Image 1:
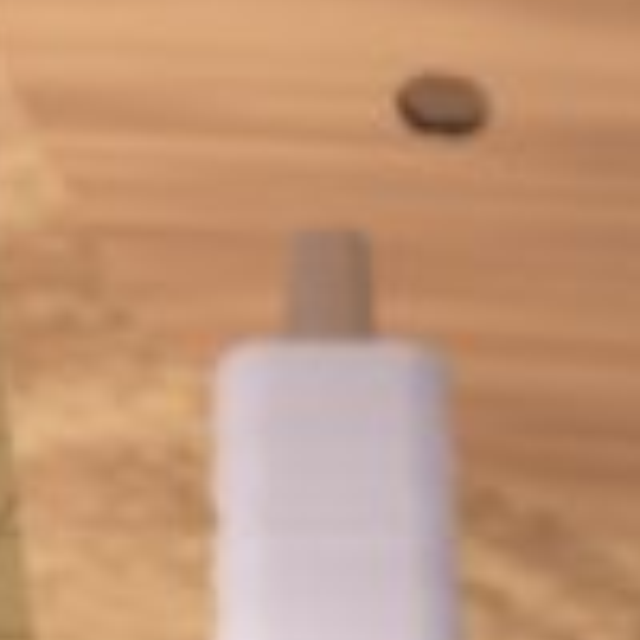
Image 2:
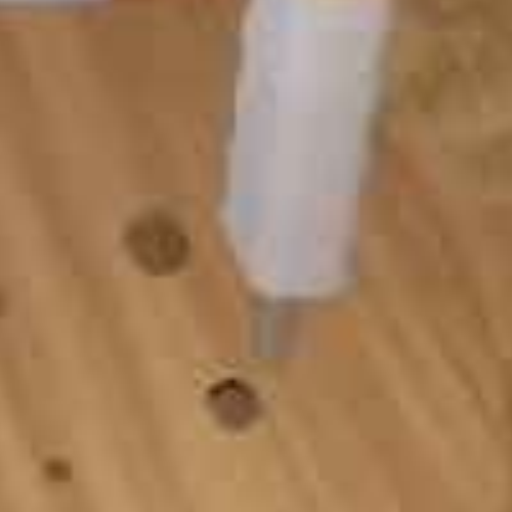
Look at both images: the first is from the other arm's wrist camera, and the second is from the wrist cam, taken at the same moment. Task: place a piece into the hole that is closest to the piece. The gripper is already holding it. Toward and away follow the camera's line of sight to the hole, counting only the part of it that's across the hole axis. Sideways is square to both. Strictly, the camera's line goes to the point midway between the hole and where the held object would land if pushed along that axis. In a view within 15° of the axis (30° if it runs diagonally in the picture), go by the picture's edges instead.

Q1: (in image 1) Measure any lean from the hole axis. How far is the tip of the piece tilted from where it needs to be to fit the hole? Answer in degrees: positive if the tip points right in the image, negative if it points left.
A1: -16°

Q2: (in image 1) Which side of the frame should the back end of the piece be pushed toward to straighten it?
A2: Left

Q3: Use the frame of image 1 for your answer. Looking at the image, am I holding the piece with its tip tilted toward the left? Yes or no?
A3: Yes

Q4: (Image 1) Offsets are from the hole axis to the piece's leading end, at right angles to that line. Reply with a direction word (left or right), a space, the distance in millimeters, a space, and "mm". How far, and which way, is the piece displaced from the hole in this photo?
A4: left 4 mm

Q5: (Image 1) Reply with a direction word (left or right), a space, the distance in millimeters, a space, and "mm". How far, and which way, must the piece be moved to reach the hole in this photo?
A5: right 4 mm

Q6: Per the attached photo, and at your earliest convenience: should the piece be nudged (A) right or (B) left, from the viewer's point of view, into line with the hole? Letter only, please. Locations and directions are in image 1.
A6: A

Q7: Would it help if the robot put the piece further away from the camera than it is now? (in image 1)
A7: No

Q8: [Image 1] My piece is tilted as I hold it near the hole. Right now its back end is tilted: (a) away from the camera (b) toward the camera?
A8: a

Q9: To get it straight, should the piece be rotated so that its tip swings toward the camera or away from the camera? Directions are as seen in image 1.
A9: Away from the camera

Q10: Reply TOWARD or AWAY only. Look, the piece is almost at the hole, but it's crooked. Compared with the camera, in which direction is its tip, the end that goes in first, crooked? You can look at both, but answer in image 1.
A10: TOWARD
